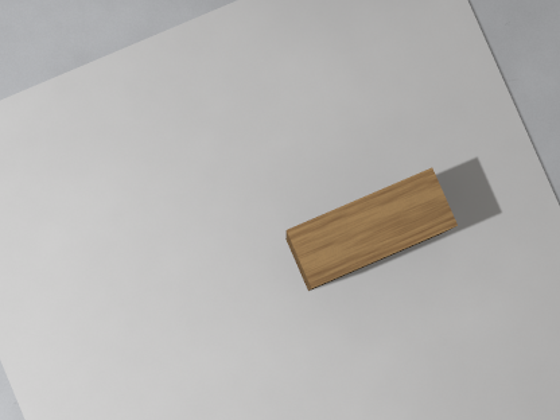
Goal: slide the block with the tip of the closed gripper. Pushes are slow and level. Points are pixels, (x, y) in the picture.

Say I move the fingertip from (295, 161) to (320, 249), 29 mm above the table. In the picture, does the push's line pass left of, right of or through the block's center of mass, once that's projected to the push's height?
Left of it

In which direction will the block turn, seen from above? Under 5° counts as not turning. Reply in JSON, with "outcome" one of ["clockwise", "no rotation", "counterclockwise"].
{"outcome": "counterclockwise"}
